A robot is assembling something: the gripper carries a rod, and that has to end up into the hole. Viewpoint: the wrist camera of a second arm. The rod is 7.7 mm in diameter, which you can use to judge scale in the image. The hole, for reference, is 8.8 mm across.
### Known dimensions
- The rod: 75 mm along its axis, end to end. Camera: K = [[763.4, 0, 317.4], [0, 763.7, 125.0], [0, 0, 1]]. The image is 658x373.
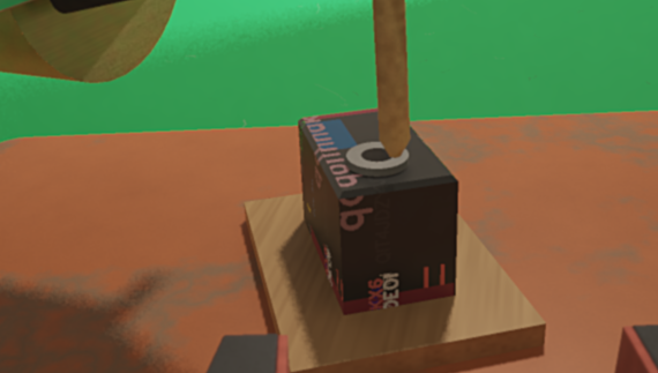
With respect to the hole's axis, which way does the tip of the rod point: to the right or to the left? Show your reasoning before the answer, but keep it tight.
Tip at (395, 155)
30 mm back along its center line: (390, 40)
If it were straight, that would be at (394, 40)
The difference has a component of 3.9 px to the left
At about 4.26 px/mm, that's 3.9 / 4.26 = 0.9 mm
Its upper end leans asin(0.9 / 30) = 2° that way, so its tip points to the right
So: Right
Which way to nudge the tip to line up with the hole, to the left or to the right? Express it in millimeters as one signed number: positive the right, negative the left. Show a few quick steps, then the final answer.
Tip at (395, 155), hole at (377, 154)
Gap along the axis ≈ 4.4 mm
Pushed straight in, it lands at (395, 171)
Its miss has a component of 17.9 px to the right
Scale that way ≈ 3.86 px/mm
Offset = 17.9 / 3.86 = 4.6 mm
So: -4.6
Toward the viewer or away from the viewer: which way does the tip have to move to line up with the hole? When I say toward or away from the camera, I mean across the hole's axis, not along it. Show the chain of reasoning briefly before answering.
Tip at (395, 155), hole at (377, 154)
Gap along the axis ≈ 4.4 mm
Pushed straight in, it lands at (395, 171)
Its miss has a component of 16.7 px toward the viewer
Scale that way ≈ 1.69 px/mm
Offset = 16.7 / 1.69 = 9.9 mm
So: Away
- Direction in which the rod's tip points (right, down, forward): [0.08, 0.92, 0.39]
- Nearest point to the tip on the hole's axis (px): (377, 139)
